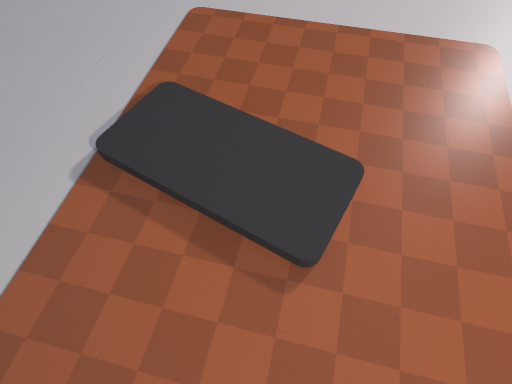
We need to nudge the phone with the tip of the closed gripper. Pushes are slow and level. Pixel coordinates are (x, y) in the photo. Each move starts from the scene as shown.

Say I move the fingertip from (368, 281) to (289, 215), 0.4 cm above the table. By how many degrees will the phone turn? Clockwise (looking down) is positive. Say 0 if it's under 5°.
0

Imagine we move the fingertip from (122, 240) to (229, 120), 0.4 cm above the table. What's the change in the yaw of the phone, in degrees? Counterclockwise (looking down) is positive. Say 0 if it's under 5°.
-42

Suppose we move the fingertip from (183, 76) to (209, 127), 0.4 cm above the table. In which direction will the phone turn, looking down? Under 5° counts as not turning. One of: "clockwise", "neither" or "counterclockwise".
counterclockwise

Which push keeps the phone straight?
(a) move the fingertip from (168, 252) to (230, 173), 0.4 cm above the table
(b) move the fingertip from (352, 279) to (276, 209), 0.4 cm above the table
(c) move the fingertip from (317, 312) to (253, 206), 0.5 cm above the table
(b)

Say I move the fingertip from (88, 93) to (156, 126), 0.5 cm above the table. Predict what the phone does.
It slides along with almost no turn.
